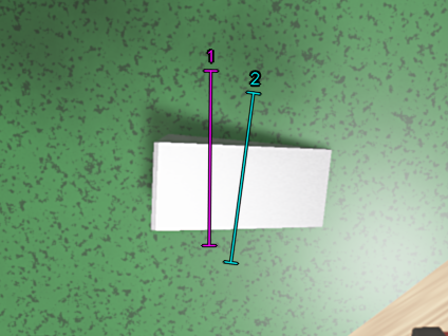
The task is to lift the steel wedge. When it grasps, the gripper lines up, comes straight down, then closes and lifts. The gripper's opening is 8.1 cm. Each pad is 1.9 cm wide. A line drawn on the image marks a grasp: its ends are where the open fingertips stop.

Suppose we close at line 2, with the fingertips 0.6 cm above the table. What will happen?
It's held firmly, and lifts cleanly.
